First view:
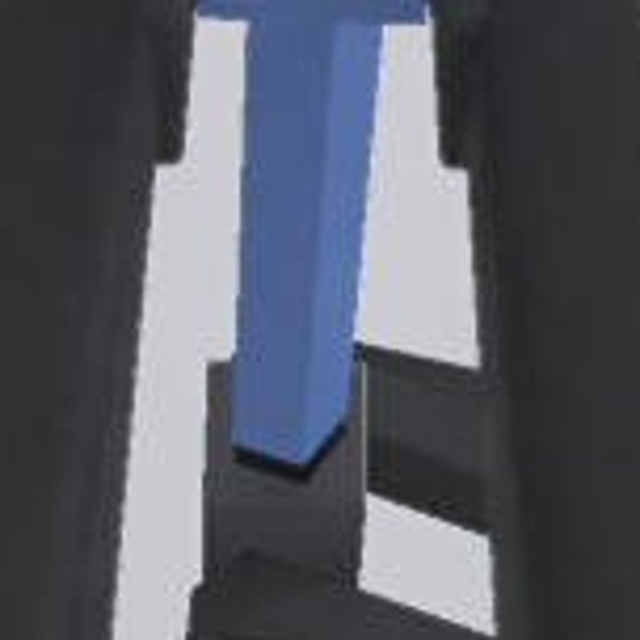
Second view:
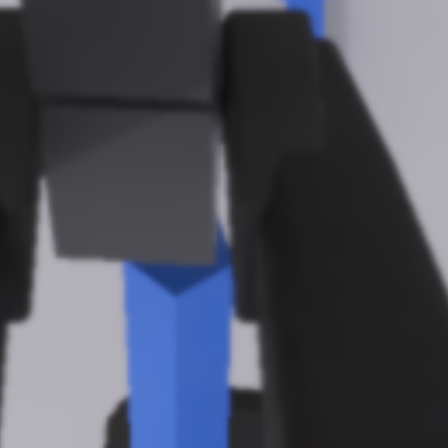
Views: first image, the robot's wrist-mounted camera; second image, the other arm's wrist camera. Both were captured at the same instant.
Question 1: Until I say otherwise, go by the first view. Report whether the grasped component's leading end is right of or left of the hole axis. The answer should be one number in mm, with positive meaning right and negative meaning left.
-0.2
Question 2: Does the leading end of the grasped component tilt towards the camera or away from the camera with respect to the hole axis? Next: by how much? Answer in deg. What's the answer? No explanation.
Towards, 1°
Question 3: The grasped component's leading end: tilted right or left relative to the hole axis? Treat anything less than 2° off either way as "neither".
neither
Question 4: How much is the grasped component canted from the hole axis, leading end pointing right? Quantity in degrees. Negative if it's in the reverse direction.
0
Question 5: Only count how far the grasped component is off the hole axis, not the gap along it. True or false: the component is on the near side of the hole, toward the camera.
True
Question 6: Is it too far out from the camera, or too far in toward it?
Too far in toward the camera, 2.4 mm.
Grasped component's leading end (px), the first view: (284, 409)
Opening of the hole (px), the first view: (286, 429)
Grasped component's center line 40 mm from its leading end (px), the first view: (305, 63)
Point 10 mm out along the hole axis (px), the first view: (289, 359)
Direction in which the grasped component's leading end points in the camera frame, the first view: [-0.04, 0.66, 0.75]
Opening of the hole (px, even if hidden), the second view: (141, 192)
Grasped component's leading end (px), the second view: (179, 244)
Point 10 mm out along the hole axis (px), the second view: (145, 261)
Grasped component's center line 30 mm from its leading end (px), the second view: (180, 422)
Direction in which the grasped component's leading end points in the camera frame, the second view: [0.00, -0.56, -0.83]
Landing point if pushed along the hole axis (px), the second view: (176, 191)
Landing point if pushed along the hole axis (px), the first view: (281, 462)
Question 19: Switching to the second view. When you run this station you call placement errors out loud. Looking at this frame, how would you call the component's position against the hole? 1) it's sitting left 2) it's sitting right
2
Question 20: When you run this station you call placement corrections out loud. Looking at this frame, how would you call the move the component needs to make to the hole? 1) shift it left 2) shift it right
1
